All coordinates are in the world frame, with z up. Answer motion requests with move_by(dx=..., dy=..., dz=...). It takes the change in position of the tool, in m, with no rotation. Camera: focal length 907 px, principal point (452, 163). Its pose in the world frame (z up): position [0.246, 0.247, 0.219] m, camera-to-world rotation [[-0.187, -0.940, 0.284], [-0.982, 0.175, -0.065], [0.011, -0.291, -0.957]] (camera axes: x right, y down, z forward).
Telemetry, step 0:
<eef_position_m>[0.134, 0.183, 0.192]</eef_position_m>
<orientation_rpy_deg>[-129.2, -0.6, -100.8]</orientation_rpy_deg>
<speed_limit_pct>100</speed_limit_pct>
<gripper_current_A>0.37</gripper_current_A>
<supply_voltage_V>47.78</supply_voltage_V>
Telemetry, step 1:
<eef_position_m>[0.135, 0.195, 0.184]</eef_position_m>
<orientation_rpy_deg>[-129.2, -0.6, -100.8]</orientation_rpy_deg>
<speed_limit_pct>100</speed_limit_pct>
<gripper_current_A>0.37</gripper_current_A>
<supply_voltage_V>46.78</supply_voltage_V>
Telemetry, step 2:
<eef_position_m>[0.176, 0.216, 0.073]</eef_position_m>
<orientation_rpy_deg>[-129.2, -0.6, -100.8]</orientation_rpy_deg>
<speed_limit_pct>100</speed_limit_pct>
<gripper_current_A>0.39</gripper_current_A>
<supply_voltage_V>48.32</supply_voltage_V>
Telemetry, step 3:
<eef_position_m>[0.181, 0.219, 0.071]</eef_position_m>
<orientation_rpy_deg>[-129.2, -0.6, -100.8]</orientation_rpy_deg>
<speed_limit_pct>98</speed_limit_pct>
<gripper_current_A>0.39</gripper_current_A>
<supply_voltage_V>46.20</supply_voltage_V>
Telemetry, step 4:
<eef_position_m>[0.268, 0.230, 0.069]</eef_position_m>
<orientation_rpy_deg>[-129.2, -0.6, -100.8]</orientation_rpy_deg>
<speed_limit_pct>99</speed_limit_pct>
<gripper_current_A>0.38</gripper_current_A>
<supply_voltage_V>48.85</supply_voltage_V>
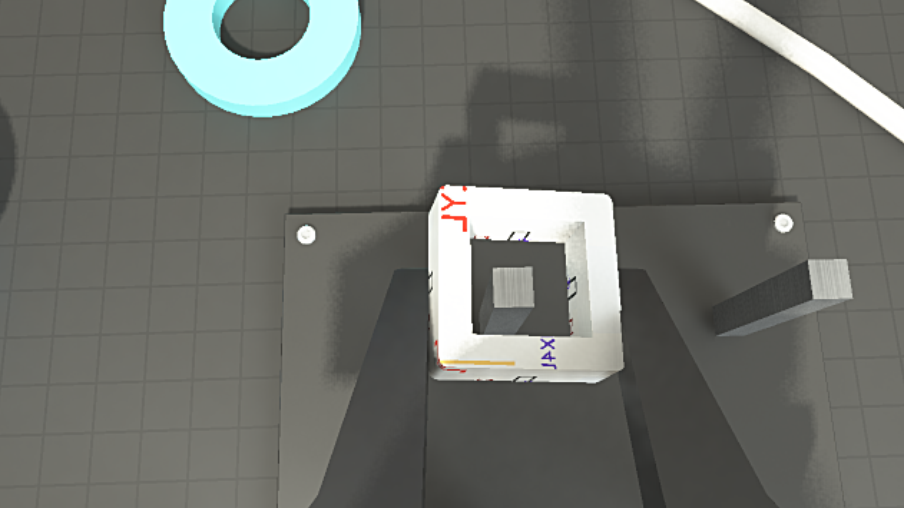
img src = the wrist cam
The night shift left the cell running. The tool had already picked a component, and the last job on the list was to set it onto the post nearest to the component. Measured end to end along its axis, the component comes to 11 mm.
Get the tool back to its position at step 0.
move_by(dx=-0.134, dy=-0.047, dz=0.123)
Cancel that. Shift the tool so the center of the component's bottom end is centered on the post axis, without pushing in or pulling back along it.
move_by(dx=0.002, dy=-0.001, dz=0.000)
